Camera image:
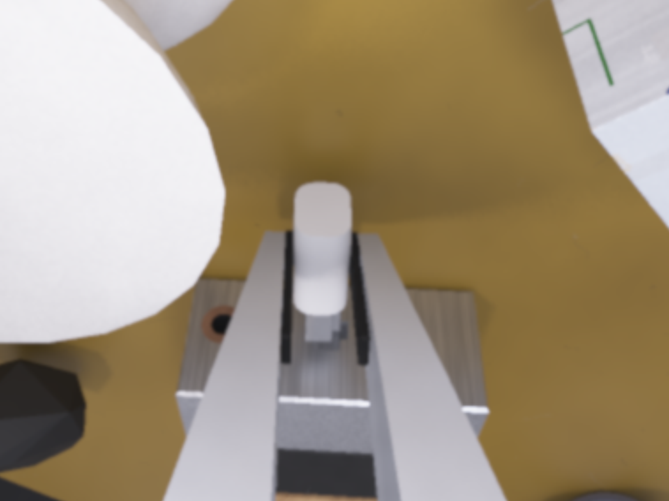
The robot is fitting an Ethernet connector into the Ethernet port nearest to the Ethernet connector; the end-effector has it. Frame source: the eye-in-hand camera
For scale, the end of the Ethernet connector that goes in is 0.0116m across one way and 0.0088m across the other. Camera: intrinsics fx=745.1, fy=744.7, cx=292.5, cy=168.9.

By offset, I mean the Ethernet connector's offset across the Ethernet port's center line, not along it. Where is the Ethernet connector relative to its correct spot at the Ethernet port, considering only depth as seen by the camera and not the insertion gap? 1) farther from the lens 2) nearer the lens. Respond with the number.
2

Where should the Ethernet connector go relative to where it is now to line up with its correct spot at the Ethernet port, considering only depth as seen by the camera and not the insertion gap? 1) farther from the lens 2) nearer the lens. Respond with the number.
1

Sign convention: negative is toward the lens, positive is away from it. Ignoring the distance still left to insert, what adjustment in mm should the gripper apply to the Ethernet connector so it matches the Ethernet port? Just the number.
1.8

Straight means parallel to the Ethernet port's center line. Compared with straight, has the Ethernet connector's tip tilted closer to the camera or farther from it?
Closer to the camera.

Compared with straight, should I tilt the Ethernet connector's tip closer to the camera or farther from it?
Farther from the camera.

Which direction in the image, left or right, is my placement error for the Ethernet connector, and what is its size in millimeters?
Left, 2.4 mm
